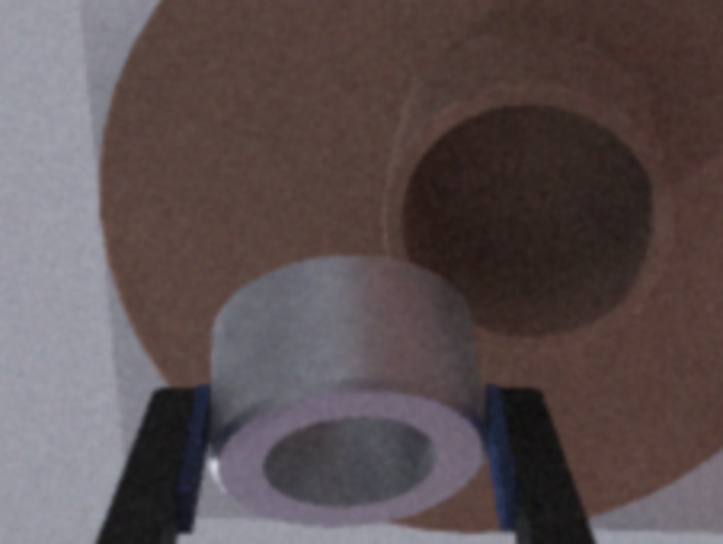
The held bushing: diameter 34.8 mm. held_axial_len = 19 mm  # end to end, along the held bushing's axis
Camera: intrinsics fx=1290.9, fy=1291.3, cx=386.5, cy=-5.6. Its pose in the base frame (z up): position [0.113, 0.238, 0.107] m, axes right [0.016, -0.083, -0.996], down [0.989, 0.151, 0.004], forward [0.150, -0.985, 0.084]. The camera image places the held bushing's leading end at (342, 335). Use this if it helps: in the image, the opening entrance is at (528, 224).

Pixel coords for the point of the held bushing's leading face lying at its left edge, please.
(212, 342)
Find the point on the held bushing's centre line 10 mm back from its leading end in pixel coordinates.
(346, 402)
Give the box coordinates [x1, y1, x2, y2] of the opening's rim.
[402, 105, 657, 336]
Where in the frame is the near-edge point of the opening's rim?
(541, 105)
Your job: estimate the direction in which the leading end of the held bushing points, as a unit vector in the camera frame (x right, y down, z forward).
[-0.08, -0.66, 0.75]
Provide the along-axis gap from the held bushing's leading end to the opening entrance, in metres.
0.0116 m
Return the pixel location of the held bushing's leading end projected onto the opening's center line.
(531, 264)
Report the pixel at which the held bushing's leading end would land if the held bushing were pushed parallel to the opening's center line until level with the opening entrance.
(351, 291)
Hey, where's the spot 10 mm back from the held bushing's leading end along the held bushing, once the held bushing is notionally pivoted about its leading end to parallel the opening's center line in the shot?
(333, 377)
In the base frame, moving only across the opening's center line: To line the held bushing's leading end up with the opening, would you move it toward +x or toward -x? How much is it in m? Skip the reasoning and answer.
-x, 0.0108 m
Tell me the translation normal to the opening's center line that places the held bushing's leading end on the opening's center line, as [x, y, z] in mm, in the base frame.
[-10.8, 1.4, -25.1]
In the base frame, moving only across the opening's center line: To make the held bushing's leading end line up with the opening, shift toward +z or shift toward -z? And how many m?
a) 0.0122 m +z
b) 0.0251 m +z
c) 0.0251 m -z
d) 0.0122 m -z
c
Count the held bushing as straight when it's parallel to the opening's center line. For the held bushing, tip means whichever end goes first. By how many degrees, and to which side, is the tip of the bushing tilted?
10° to the left
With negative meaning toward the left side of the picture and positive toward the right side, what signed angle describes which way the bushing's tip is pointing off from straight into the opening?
-10°
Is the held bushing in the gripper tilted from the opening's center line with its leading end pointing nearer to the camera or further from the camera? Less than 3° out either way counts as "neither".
Nearer
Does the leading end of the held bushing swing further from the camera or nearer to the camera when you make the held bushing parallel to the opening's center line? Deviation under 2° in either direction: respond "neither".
Further
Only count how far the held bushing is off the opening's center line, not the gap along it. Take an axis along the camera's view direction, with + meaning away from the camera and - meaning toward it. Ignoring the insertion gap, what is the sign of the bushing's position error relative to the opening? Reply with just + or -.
+
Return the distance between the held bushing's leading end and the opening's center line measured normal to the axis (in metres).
0.0274 m
